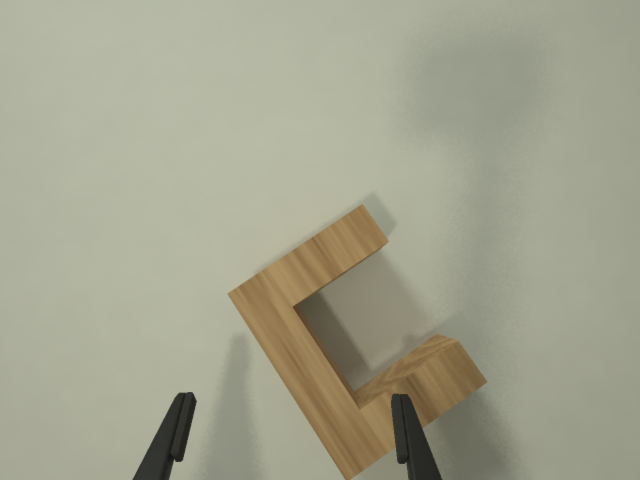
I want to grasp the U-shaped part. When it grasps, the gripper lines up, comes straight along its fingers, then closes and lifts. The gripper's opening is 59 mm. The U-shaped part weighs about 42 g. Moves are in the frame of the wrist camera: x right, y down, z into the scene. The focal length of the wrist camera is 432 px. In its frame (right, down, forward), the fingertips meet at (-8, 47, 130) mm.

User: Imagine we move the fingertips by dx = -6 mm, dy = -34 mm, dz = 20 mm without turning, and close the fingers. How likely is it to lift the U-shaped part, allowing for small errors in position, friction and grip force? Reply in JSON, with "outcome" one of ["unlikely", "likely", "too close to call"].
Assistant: {"outcome": "too close to call"}

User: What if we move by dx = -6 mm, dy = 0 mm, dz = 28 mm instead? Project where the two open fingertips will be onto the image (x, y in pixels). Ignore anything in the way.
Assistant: (201, 368) and (361, 369)

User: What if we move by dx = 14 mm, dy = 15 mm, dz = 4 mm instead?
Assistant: (244, 439) and (434, 441)

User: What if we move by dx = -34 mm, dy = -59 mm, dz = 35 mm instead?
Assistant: (133, 209) and (287, 209)
